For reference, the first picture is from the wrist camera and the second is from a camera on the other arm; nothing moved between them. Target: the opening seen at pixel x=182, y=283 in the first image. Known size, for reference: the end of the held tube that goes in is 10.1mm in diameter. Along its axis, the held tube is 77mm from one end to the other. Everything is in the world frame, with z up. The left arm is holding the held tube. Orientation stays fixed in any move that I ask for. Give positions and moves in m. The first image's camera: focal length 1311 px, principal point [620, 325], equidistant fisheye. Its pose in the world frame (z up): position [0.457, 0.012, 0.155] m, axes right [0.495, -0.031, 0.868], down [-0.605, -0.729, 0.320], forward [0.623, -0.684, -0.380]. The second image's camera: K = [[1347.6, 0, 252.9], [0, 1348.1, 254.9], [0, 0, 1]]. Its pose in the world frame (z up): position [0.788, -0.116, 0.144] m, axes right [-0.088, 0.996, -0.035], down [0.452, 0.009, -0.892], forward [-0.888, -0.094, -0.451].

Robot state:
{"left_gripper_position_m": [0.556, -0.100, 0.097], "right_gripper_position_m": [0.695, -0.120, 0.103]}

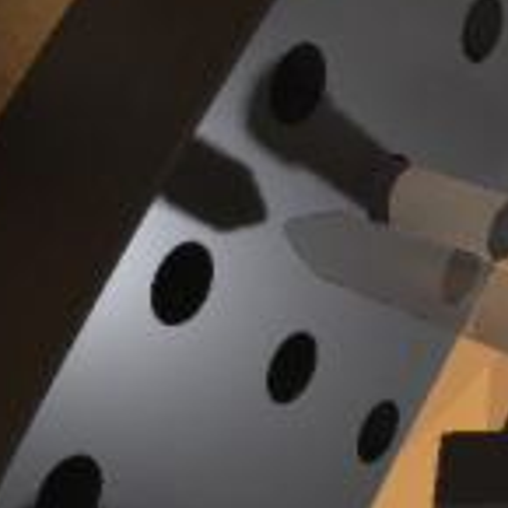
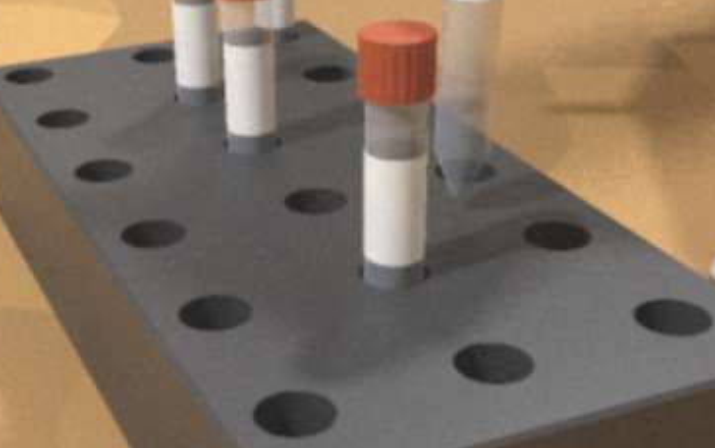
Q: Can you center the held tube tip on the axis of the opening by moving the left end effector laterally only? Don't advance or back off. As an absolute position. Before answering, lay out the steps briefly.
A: Now at [0.556, -0.100, 0.097]
Move by [-0.018, 0.002, 0.000]
x: 0.556 - 0.018 = 0.538
y: -0.100 + 0.002 = -0.098
z: 0.097 + 0.000 = 0.097
=> [0.538, -0.098, 0.097]
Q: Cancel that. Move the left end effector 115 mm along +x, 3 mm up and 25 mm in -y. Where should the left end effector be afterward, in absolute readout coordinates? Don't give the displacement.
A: [0.671, -0.125, 0.100]
